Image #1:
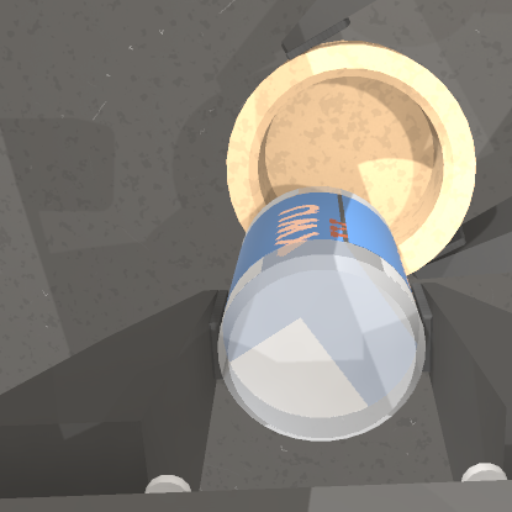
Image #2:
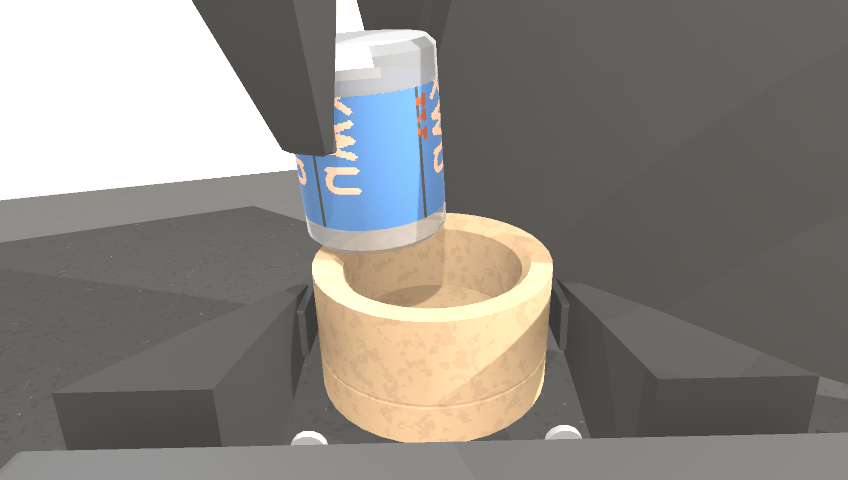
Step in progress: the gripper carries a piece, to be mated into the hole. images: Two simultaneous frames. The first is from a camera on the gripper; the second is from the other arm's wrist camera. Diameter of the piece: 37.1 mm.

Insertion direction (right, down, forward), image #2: [0.02, 0.91, 0.42]
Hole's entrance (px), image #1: (350, 172)
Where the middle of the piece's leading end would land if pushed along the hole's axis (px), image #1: (318, 256)
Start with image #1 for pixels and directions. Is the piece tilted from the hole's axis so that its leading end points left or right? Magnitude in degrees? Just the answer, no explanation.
Left, 2°
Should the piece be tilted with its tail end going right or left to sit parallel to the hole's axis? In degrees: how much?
Left, 2°
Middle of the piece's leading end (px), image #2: (378, 226)
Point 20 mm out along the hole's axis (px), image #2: (430, 179)
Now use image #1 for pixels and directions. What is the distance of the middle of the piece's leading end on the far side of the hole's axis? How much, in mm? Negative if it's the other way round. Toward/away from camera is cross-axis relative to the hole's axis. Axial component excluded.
20.9
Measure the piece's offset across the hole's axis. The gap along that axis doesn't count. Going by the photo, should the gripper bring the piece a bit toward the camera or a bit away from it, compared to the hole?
A bit toward the camera, 20.9 mm.
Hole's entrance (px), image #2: (432, 257)
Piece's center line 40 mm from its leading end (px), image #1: (321, 334)
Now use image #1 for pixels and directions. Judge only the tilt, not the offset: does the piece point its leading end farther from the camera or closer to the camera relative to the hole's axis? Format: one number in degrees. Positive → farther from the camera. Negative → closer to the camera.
-2
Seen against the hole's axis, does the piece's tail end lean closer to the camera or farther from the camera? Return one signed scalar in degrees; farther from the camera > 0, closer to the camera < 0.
2
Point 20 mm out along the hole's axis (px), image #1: (352, 192)
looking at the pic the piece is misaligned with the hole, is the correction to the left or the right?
to the right
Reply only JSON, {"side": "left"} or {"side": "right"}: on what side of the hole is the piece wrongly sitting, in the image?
{"side": "left"}
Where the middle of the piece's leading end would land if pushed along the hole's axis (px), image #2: (378, 230)
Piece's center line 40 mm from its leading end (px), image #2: (361, 75)
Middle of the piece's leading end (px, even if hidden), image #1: (318, 258)
